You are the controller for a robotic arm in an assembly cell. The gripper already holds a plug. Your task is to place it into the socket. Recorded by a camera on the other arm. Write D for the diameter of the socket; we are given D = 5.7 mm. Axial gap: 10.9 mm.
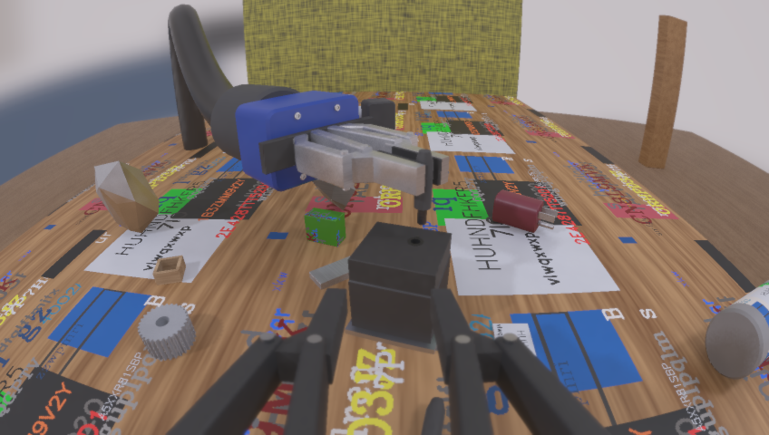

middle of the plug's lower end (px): [421, 223]
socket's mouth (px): [415, 241]
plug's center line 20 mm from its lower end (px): [423, 191]
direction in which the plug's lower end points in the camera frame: [0.00, 0.88, 0.48]
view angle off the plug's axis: 61 degrees
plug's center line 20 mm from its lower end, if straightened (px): [422, 191]
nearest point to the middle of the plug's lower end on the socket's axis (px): [416, 225]
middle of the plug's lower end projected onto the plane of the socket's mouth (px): [420, 239]
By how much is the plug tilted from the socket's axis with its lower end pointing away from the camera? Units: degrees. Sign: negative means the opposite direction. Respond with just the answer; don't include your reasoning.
0
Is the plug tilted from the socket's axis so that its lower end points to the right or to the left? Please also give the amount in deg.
0 degrees
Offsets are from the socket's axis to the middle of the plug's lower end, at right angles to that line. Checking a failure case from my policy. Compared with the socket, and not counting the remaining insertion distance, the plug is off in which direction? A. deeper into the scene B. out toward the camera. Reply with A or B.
A
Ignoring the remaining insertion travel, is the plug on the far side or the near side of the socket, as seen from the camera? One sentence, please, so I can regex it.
It is on the far side.
